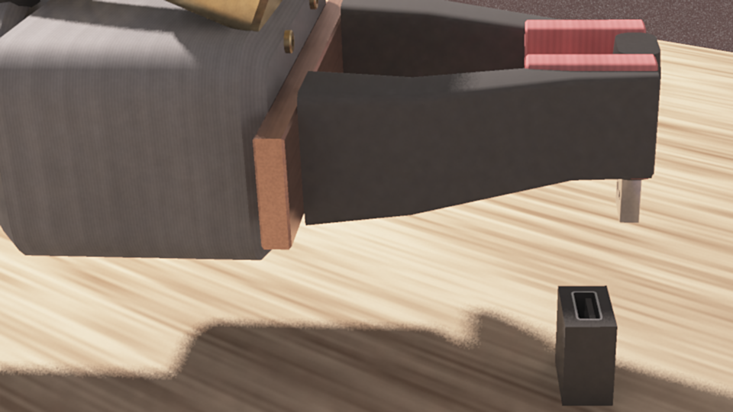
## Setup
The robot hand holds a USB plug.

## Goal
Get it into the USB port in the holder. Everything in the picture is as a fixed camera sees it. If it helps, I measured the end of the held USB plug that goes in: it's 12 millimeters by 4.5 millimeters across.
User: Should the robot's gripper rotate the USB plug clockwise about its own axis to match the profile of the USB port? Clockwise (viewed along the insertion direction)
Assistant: no

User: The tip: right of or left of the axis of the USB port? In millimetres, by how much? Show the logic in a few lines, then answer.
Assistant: Tip at [627, 212], USB port at [586, 305]
Gap along the axis ≈ 19.5 mm
Pushed straight in, it lands at [622, 285]
Its miss has a component of 34.8 px right
Scale that way ≈ 4.28 px/mm
Offset = 34.8 / 4.28 = 8.1 mm
So: right, 8.1 mm

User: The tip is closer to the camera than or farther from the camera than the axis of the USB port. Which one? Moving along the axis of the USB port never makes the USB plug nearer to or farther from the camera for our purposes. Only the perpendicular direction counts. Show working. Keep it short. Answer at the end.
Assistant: Tip at [627, 212], USB port at [586, 305]
Gap along the axis ≈ 19.5 mm
Pushed straight in, it lands at [622, 285]
Its miss has a component of 22.6 px farther from the camera
Scale that way ≈ 2.05 px/mm
Offset = 22.6 / 2.05 = 11.0 mm
So: farther
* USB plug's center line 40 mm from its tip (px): [637, 48]
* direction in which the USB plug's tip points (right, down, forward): [0.04, 0.91, 0.42]
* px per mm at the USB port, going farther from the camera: 2.1
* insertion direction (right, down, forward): [0.04, 0.91, 0.42]
